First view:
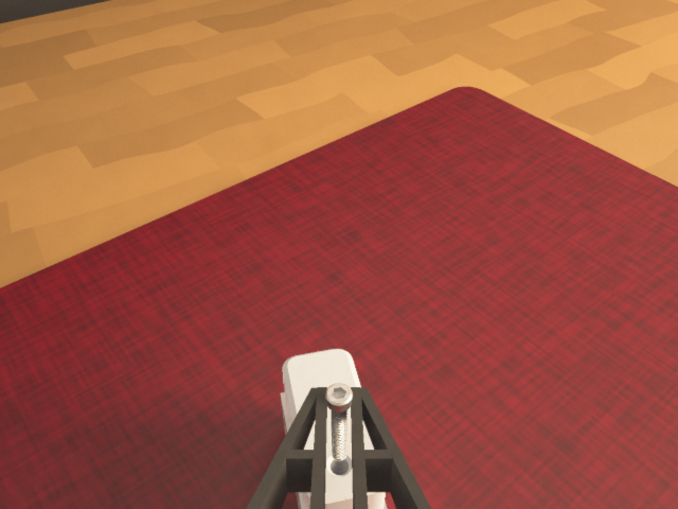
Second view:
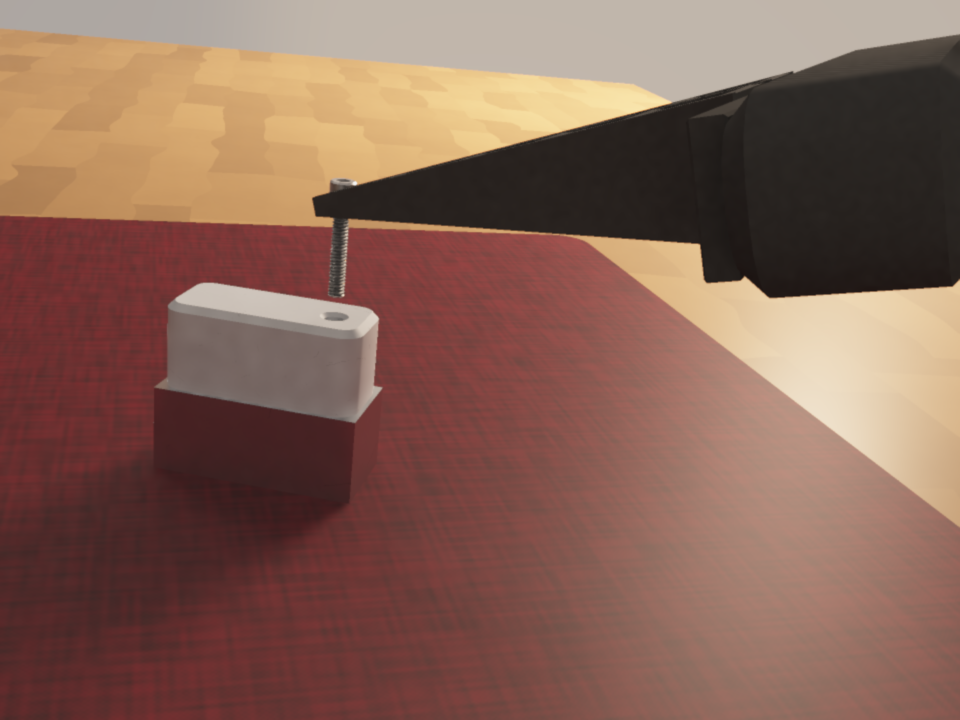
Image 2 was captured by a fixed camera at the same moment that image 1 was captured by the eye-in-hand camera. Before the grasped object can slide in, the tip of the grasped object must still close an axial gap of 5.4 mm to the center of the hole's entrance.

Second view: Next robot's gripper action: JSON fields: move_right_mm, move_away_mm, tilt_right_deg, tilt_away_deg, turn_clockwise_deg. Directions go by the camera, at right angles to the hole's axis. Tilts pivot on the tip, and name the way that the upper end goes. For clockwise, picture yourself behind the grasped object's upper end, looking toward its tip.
{"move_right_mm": 0.0, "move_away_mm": 0.1, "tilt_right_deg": 0, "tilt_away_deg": 0, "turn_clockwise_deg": 0}

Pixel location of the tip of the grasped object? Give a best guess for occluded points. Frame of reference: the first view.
[339, 454]

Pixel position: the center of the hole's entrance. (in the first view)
[339, 464]

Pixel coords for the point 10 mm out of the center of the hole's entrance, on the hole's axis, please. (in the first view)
[339, 445]

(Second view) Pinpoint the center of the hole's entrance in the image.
[334, 316]

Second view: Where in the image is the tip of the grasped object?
[336, 295]

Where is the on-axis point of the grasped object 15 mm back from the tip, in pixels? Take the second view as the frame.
[339, 234]

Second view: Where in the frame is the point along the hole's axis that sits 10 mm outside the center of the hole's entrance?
[337, 276]

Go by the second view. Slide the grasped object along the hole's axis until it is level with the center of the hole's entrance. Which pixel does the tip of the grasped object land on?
[334, 316]

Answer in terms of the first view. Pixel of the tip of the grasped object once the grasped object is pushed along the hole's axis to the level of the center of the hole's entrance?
[339, 464]
